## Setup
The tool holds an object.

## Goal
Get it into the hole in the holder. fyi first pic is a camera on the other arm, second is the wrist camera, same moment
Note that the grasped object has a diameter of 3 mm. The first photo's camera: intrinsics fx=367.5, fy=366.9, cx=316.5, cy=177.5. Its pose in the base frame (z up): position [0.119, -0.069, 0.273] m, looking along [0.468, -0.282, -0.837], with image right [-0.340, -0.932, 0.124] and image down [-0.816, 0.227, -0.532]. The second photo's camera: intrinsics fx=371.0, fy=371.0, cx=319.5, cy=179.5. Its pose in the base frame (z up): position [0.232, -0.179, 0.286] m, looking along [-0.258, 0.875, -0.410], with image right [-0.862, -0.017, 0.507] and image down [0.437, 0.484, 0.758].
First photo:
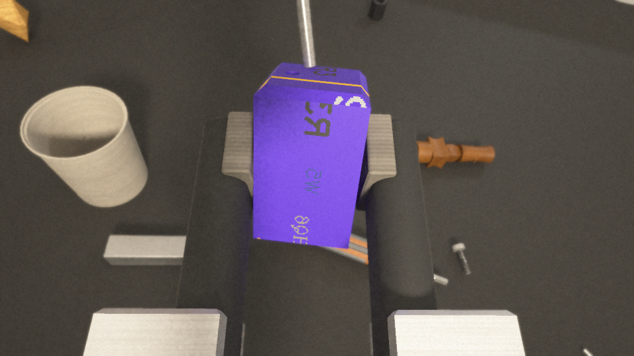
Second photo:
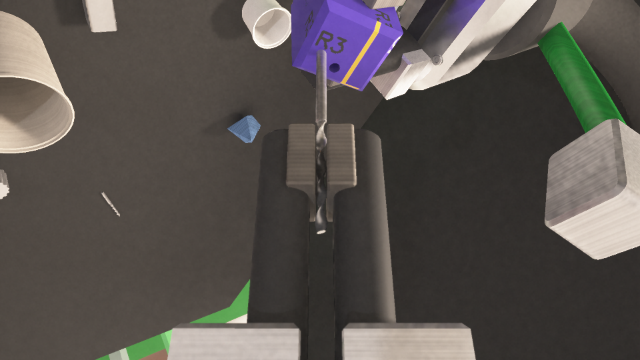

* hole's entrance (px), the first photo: [292, 72]
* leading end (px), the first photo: [309, 66]
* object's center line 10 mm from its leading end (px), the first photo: [304, 24]
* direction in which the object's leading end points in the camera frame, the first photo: [0.11, 0.86, 0.50]
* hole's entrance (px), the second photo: [334, 67]
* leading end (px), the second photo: [321, 52]
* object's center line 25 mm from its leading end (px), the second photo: [321, 120]
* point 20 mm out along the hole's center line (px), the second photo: [340, 111]
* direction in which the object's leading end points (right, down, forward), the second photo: [0.00, -0.90, 0.44]
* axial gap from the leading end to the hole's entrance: 0.4 mm
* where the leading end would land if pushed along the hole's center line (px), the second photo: [321, 51]
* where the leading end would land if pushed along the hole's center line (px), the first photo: [309, 68]
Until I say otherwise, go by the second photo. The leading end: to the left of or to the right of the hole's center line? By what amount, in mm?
3.6 mm left
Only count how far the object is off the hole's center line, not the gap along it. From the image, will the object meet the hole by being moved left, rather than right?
No
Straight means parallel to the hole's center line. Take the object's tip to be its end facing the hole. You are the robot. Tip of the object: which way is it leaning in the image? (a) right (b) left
a
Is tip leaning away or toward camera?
toward
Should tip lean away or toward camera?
away
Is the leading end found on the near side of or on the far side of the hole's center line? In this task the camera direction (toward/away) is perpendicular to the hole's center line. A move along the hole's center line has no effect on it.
near side
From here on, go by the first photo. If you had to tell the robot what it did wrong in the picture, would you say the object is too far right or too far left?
I'd say it's too far right.
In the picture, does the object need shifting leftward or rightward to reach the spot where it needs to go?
It needs shifting leftward.
